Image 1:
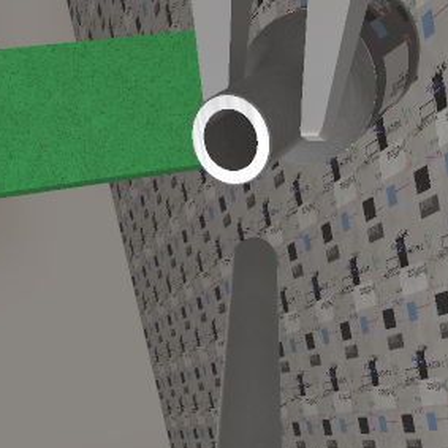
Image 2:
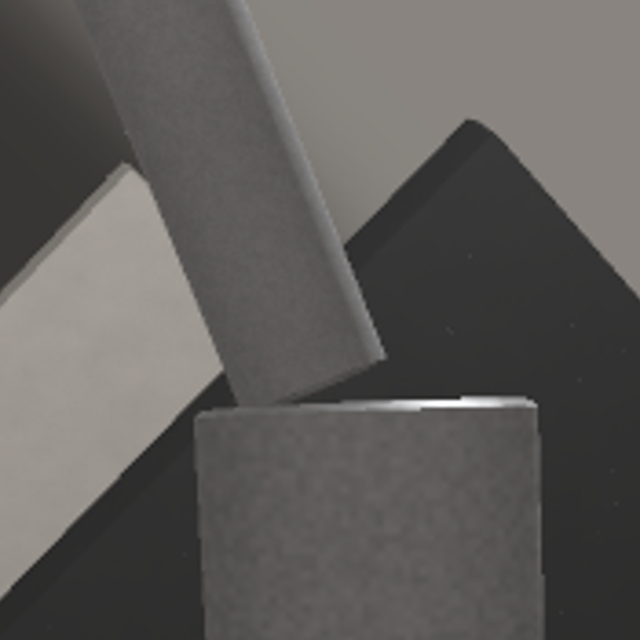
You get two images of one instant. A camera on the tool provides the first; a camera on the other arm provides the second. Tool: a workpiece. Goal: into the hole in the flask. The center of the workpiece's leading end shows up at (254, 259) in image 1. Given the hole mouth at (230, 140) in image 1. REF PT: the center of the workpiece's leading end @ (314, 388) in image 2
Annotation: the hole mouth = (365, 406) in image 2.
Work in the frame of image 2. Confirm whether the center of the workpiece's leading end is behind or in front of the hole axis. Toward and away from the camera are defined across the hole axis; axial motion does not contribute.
Behind
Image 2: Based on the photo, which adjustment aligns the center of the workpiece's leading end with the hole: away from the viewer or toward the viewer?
Toward
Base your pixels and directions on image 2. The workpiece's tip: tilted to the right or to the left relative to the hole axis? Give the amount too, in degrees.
Right, 19.7°
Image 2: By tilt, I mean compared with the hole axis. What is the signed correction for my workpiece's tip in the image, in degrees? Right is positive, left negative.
-19.7°
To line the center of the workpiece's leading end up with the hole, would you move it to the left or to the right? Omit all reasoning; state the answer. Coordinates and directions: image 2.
Right
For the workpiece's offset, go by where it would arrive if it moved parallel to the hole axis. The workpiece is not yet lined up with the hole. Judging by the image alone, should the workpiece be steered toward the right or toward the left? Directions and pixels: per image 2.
Toward the right
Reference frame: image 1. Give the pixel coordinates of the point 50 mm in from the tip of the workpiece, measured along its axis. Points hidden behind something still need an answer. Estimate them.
(251, 351)
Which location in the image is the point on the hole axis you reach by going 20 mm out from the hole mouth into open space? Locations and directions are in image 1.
(192, 165)
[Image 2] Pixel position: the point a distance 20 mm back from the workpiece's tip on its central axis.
(192, 84)
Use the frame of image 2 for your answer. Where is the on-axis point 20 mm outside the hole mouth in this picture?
(349, 7)
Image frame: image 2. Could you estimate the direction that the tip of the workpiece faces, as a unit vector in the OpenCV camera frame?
[0.37, 0.91, 0.17]
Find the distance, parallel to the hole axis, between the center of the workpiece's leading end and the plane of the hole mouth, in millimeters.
1.8 mm
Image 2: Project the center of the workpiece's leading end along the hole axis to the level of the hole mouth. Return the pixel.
(316, 417)
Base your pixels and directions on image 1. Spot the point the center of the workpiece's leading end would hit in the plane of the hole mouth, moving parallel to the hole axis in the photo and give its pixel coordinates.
(257, 257)
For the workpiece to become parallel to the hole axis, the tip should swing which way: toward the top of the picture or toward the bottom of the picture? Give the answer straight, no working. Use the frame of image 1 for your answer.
Up
